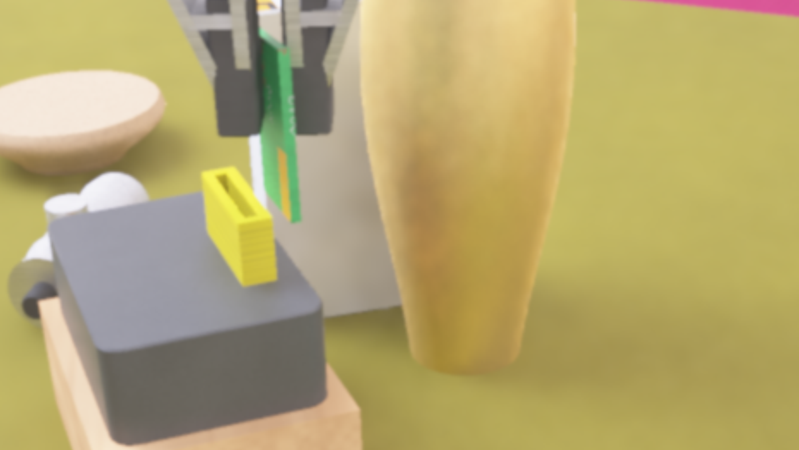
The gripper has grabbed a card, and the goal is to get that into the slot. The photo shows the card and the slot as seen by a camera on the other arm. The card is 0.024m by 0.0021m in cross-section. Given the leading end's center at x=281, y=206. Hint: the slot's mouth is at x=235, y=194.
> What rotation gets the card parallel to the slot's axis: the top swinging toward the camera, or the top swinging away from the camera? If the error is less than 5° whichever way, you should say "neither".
toward

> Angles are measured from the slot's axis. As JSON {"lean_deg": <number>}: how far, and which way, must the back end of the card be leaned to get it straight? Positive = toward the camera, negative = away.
{"lean_deg": 7}

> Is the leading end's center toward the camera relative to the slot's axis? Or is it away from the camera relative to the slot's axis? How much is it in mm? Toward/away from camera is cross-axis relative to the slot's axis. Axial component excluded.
16.8 mm toward

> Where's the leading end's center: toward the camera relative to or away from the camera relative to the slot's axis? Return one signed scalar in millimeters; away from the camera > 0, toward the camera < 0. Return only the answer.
-16.8

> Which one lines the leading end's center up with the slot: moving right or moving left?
left

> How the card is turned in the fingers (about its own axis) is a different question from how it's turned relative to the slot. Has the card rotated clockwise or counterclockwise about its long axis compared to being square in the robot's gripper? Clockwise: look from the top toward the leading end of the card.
counterclockwise
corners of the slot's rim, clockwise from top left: x=213, y=174, x=226, y=172, x=259, y=215, x=245, y=217
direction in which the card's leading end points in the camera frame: [0.08, 0.89, 0.45]
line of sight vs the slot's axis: 67°
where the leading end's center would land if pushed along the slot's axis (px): x=283, y=223
